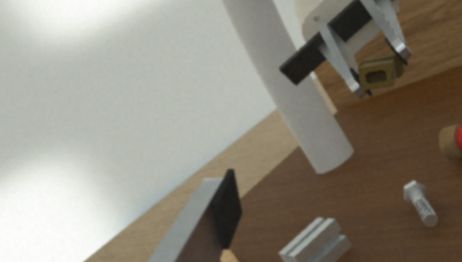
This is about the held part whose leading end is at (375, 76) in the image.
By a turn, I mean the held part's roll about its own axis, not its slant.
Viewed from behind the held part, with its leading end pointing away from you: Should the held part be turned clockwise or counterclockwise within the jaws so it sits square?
clockwise
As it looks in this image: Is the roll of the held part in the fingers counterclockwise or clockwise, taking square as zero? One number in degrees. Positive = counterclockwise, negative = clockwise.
-30.9
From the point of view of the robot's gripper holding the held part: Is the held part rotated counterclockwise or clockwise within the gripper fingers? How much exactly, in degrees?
counterclockwise, 30.9°
